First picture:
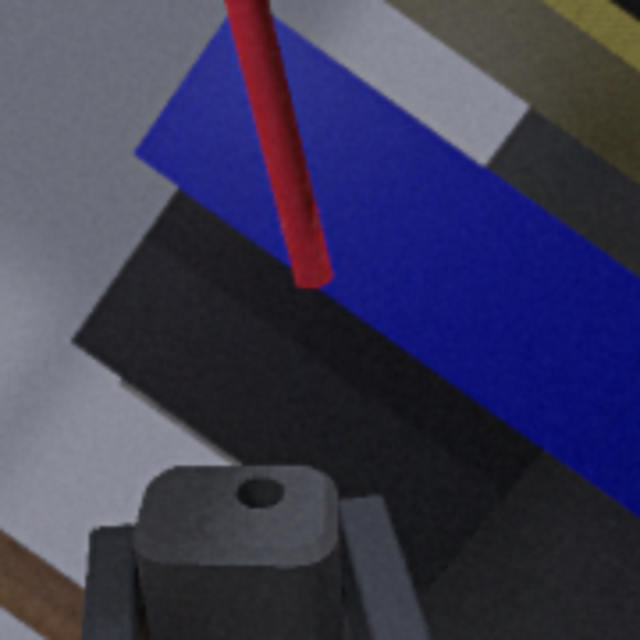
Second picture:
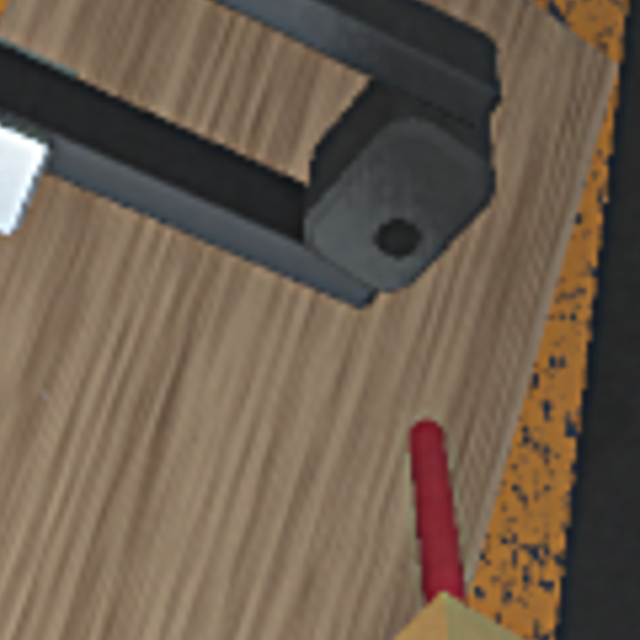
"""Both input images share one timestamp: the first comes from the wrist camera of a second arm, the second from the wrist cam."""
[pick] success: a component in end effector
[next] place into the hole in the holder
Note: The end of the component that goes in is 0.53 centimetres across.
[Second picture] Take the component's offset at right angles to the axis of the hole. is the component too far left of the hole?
no
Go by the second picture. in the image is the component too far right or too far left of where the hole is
too far right
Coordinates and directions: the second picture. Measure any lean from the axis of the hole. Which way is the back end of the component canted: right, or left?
It's canted right.
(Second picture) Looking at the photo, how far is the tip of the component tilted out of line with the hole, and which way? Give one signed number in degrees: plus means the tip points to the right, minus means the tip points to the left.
-3°
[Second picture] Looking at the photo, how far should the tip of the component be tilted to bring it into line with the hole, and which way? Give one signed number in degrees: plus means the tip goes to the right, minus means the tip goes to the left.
3°
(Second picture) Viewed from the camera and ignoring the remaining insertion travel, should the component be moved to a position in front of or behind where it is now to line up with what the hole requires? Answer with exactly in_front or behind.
in_front
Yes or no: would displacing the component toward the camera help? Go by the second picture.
Yes
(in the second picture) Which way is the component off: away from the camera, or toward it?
away
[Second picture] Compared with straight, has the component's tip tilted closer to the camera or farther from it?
Farther from the camera.
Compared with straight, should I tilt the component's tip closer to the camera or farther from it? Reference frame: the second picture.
Closer to the camera.
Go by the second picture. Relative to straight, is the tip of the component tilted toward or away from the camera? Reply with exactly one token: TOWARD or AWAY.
AWAY
